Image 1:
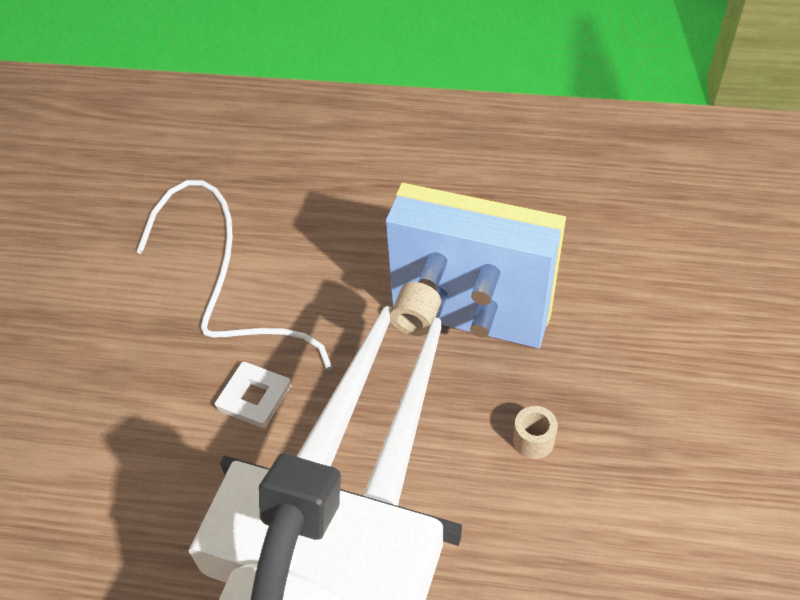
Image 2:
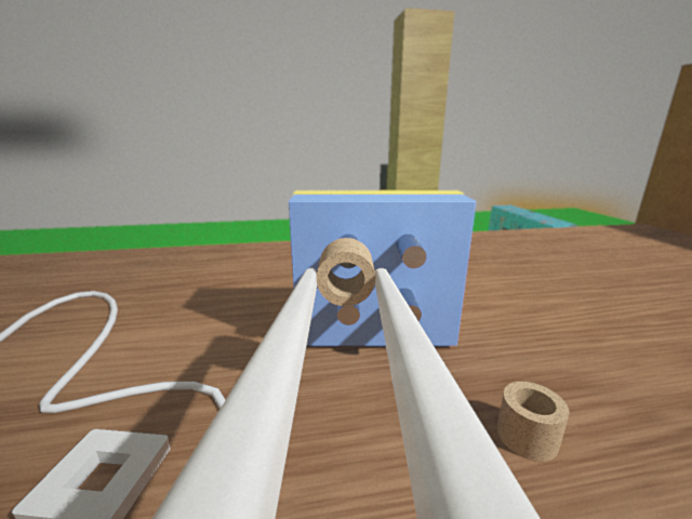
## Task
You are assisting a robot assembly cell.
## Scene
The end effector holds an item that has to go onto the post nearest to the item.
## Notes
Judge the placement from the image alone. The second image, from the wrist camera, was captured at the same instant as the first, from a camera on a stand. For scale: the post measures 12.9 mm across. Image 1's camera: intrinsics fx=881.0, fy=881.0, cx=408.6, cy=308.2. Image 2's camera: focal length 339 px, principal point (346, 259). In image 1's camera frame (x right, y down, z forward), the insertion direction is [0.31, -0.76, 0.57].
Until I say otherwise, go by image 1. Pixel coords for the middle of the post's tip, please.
(427, 285)
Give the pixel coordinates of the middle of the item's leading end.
(420, 295)
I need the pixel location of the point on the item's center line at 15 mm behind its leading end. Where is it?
(413, 314)
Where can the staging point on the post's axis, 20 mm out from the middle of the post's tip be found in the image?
(417, 310)
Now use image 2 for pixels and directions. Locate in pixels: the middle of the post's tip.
(348, 257)
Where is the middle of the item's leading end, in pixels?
(346, 262)
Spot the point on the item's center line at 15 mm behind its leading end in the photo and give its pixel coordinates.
(346, 274)
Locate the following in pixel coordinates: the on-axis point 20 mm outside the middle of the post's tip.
(349, 271)
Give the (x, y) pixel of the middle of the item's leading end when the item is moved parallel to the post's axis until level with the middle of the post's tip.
(346, 257)
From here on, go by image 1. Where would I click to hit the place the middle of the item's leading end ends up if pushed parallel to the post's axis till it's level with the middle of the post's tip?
(425, 285)
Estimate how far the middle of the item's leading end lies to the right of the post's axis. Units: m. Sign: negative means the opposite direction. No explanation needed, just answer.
-0.001
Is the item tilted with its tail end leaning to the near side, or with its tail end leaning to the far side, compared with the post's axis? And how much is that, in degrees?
0 deg
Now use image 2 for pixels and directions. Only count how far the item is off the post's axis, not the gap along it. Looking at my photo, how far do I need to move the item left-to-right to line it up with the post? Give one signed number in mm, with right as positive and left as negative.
+1 mm
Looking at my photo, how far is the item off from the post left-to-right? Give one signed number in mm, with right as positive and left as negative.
-1 mm
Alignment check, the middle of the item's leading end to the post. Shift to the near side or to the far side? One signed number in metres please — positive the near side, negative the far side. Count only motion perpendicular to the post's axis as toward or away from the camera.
0.000
